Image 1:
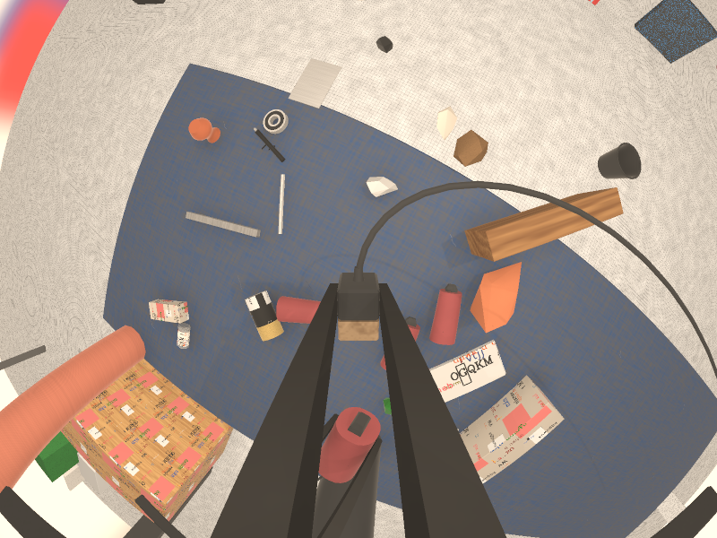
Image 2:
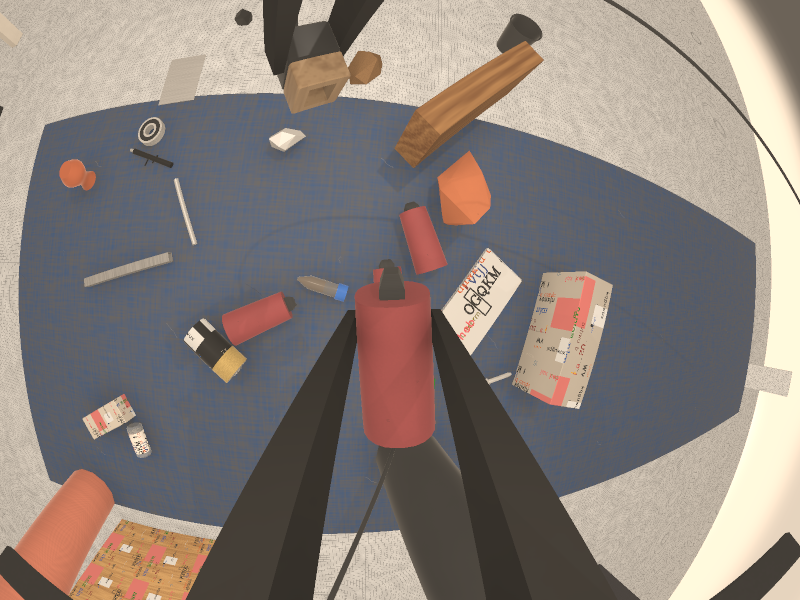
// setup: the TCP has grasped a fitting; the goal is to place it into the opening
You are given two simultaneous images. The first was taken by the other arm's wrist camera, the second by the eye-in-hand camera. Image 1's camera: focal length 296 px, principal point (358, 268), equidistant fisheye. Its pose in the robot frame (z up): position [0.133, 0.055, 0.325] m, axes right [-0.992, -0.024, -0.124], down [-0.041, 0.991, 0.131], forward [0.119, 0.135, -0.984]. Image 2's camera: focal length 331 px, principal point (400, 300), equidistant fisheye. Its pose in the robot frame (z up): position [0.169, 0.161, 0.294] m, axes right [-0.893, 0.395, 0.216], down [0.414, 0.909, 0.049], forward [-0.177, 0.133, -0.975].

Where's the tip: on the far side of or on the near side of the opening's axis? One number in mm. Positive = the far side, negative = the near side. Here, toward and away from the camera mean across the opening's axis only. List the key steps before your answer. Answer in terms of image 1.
Image 1: tip at (362, 418), opening at (358, 328)
Image 2: tip at (391, 270), opening at (319, 95)
Let g be the gap along the axis, d the offset away from image 1's camera, and s the offset to the right in image 1
s ≈ 2.4 mm
In image 1 it looks 55.6 mm out along the axis: 0.86 g - 0.5 d = 55.6
In image 2 it looks 64.4 mm out along the axis: 0.94 g + 0.32 d + 0.1 s = 64.4
Solving: g = 66.9 mm, d = 3.9 mm
=> +3.9

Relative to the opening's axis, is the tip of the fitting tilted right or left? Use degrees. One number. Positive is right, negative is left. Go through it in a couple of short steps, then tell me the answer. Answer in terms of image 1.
Tip at (362, 418)
50 mm back along its center line: (343, 452)
If it were straight, that would be at (361, 463)
The difference has a component of 18.7 px left
At about 1.41 px/mm, that's 18.7 / 1.41 = 13.3 mm
Its rear end leans asin(13.3 / 50) = 15° that way, so its tip points right
=> +15

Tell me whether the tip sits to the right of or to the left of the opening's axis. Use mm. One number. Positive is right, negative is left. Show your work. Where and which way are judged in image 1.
Tip at (362, 418), opening at (358, 328)
Gap along the axis ≈ 66.7 mm
Pushed straight in, it lands at (363, 323)
Its miss has a component of 5.1 px right
Scale that way ≈ 2.12 px/mm
Offset = 5.1 / 2.12 = 2.4 mm
=> +2.4

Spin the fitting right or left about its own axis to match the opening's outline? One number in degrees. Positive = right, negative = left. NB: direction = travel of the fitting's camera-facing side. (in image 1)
+24

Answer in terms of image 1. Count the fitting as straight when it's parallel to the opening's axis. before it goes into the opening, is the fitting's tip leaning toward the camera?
yes

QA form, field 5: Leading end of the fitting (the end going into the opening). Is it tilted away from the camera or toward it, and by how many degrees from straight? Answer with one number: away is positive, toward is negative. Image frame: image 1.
-10°

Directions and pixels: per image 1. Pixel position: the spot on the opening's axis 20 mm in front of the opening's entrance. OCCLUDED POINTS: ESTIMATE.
(358, 362)

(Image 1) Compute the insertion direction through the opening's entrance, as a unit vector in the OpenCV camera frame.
[0.00, -0.95, -0.32]

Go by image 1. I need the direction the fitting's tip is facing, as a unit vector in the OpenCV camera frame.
[0.26, -0.85, -0.46]

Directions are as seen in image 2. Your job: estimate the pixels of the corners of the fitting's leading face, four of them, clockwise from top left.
(384, 267), (398, 266), (398, 273), (383, 274)

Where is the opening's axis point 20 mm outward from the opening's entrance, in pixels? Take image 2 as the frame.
(339, 147)

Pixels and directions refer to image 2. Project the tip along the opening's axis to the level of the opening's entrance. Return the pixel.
(323, 98)
